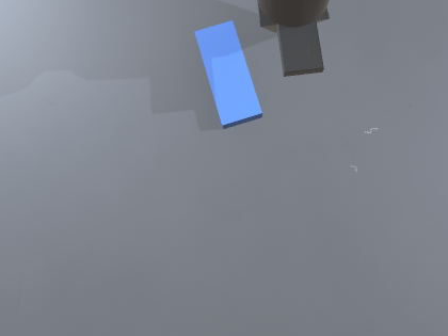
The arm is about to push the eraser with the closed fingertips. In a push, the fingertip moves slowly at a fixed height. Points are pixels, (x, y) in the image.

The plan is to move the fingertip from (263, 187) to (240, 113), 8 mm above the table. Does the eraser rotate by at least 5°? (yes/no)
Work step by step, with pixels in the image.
In the image, it goes mostly up.
The center of mass is at (228, 74).
The push's line passes through the center of mass.
Pushing up, through the center of mass, slides it with almost no turn.
Answer: no
